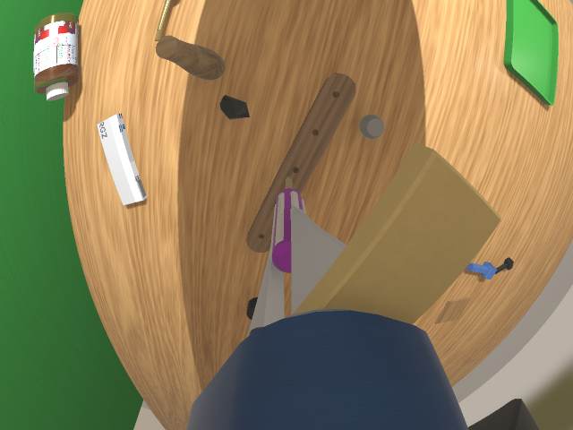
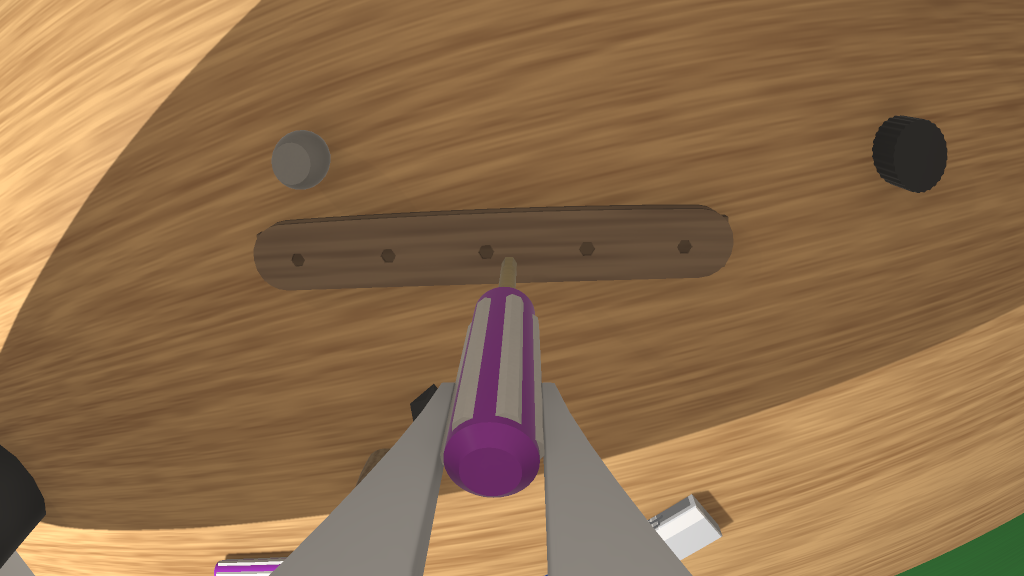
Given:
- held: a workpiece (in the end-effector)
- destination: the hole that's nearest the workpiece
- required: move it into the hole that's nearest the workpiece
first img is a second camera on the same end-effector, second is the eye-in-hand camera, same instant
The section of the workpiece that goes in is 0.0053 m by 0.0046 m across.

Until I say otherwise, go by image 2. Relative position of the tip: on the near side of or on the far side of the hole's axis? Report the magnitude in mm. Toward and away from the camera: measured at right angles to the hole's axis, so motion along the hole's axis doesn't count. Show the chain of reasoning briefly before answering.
Image 2: tip at [509, 263], hole at [486, 252]
Image 1: tip at [288, 179], hole at [295, 170]
Let g be the gap along the axis, d the offset away from image 2's camera, and s the offset to the right in image 2
s ≈ 8.6 mm
In image 2 it looks 1.8 mm out along the axis: 0.3 g + 0.95 d - 0.07 s = 1.8
In image 1 it looks 6.7 mm out along the axis: 0.26 g - 0.7 d + 0.66 s = 6.7
Solving: g = 5.8 mm, d = 0.7 mm
Final answer: Far side, 0.7 mm
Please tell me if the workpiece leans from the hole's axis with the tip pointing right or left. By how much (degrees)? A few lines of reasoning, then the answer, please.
Tip at [509, 263]
50 mm back along its center line: [504, 320]
If it were straight, that would be at [504, 320]
The difference has a component of 0.0 px left
At about 3.76 px/mm, that's 0.0 / 3.76 = 0.0 mm
Its tail end leans asin(0.0 / 50) = 0° that way
Final answer: 0°
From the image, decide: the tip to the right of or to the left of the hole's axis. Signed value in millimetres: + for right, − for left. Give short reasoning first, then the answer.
Tip at [509, 263], hole at [486, 252]
Gap along the axis ≈ 5.7 mm
Pushed straight in, it lands at [509, 258]
Its miss has a component of 24.2 px right
Scale that way ≈ 2.8 px/mm
Offset = 24.2 / 2.8 = 8.6 mm
Final answer: 8.6
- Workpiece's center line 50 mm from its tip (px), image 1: [289, 202]
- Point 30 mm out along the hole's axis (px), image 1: [297, 180]
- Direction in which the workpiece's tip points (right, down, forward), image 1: [0.00, -0.43, 0.90]
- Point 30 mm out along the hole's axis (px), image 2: [479, 280]
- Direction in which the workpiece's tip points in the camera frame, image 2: [0.01, -0.35, 0.94]
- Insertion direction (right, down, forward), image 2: [0.01, -0.35, 0.94]
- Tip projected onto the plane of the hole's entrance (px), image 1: [288, 177]
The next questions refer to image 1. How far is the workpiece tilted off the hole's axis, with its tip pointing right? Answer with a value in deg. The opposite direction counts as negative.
0
